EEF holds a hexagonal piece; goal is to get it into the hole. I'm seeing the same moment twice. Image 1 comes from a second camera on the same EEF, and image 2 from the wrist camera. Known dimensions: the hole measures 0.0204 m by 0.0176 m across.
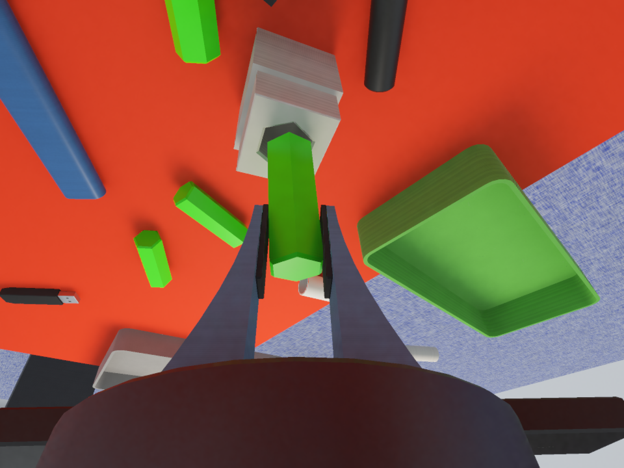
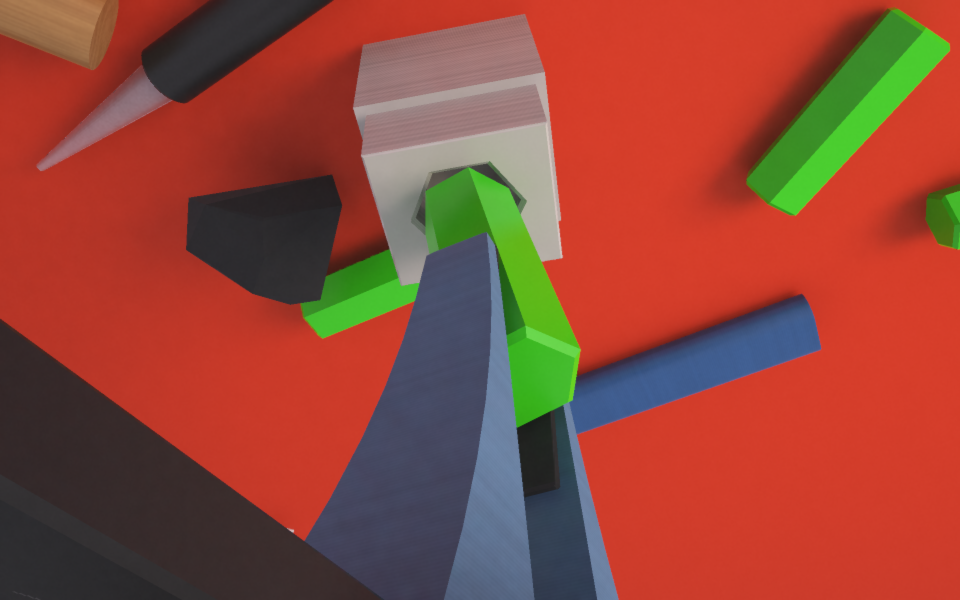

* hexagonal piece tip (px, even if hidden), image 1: (289, 149)
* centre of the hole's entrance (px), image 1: (285, 147)
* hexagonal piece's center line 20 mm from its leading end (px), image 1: (291, 191)
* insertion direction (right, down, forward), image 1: [-0.05, -0.77, 0.64]
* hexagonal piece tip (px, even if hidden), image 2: (465, 209)
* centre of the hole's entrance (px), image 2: (468, 211)
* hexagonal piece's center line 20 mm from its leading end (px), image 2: (483, 265)
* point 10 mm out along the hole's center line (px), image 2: (471, 241)
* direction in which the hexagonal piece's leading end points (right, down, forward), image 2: [-0.16, -0.57, 0.81]
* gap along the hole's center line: 1 mm
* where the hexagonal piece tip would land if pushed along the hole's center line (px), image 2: (465, 205)
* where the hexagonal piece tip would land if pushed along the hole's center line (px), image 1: (289, 147)
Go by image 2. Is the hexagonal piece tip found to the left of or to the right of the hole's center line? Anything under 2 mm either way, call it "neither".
neither
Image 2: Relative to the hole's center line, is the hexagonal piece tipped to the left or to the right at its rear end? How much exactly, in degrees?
6° right
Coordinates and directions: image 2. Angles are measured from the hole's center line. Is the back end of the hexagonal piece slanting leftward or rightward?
It slants rightward.
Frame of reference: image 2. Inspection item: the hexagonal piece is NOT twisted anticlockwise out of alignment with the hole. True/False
False
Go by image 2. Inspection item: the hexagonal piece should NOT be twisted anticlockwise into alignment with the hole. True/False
True
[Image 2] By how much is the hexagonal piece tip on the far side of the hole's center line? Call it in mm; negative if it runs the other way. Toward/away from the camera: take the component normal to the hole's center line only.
-1
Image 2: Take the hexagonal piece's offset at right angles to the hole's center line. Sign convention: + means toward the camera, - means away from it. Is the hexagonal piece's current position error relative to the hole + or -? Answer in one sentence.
The error is +.
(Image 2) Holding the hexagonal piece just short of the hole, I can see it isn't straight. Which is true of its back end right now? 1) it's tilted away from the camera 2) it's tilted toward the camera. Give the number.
2
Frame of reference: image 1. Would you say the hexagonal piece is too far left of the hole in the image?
No
